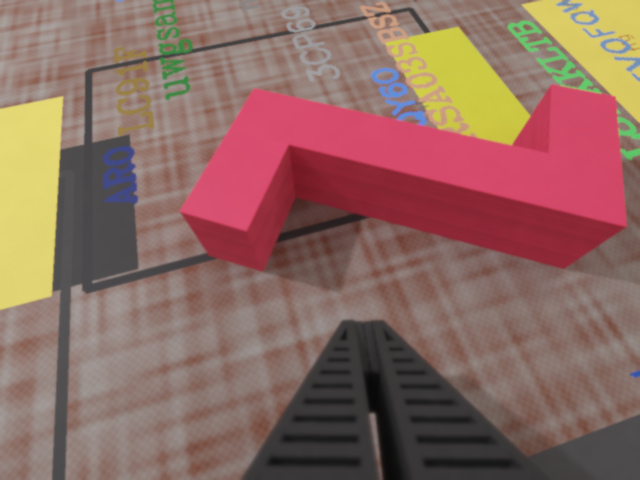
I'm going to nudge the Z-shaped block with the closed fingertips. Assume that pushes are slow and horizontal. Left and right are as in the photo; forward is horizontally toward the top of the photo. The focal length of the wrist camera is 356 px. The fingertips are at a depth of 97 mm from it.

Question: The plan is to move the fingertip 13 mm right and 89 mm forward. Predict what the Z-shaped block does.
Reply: It slides, and turns clockwise by about 25° (seen from above).

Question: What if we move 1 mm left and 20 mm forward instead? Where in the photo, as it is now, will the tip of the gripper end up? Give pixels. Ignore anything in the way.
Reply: [356, 271]

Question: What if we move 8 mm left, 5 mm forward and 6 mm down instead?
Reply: [330, 326]

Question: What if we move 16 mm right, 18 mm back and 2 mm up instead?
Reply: [431, 412]
